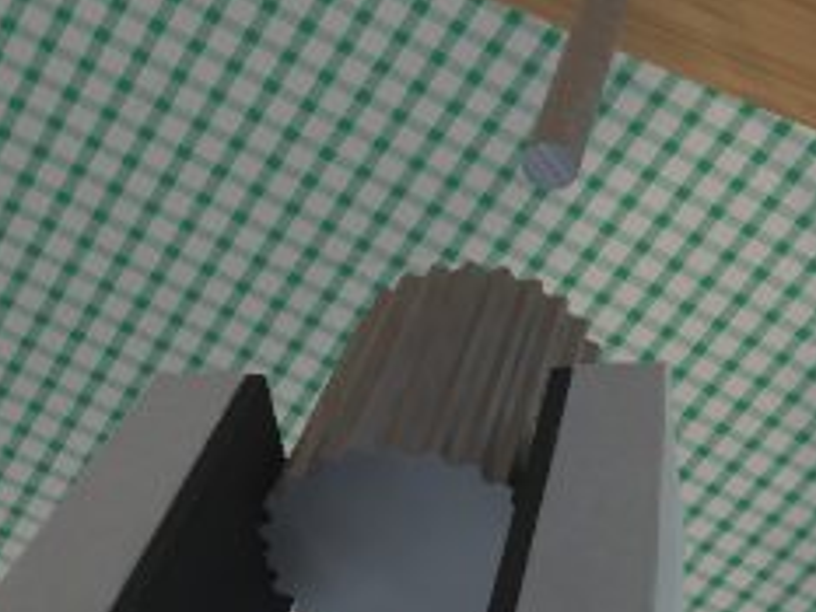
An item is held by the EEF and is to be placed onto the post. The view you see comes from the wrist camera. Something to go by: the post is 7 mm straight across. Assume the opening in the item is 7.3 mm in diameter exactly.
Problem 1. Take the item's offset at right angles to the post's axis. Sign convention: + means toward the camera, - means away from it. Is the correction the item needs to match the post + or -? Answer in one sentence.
The correction is +.

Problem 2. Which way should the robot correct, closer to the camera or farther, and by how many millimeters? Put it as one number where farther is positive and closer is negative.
-3.8 mm

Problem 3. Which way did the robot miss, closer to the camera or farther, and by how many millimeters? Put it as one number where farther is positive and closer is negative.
+3.8 mm
